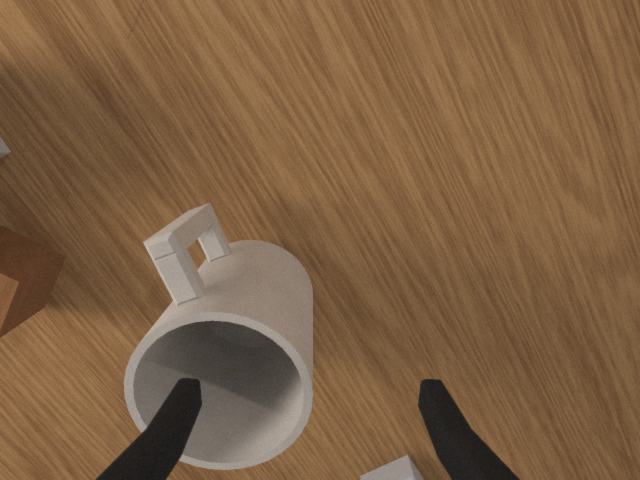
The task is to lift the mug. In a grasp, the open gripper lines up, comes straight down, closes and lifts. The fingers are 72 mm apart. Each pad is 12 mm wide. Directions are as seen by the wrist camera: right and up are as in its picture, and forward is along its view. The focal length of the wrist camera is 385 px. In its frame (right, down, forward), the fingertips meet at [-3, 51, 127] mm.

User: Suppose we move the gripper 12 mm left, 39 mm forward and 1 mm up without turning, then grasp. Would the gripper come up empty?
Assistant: No

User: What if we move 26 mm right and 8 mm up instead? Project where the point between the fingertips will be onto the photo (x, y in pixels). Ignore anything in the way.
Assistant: [390, 370]
